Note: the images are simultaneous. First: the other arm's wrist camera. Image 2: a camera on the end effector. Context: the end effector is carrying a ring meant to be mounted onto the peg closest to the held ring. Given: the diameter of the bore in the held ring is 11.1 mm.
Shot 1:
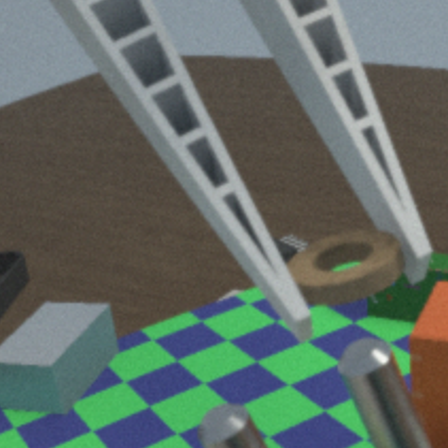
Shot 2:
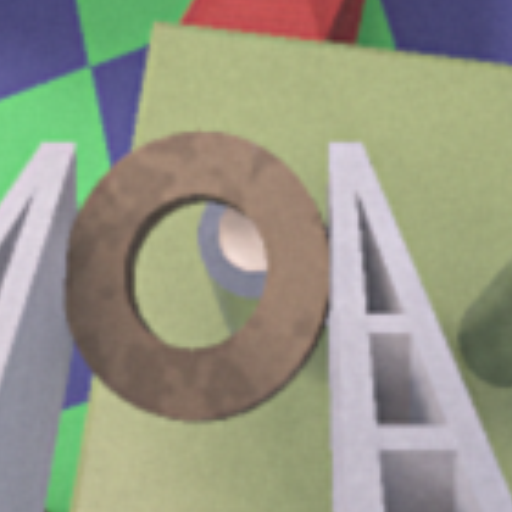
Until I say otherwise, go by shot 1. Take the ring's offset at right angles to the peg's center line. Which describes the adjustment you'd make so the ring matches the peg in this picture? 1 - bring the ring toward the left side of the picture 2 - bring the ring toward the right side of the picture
1

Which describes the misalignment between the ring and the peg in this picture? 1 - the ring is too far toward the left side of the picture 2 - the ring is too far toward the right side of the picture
2

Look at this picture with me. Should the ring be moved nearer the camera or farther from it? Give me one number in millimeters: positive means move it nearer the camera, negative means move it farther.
+6 mm

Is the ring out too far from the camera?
Yes

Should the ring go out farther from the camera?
No

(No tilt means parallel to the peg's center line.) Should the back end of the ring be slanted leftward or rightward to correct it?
It should be slanted leftward.

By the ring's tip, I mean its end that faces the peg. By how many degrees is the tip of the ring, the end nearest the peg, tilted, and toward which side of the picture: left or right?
6.3° to the left
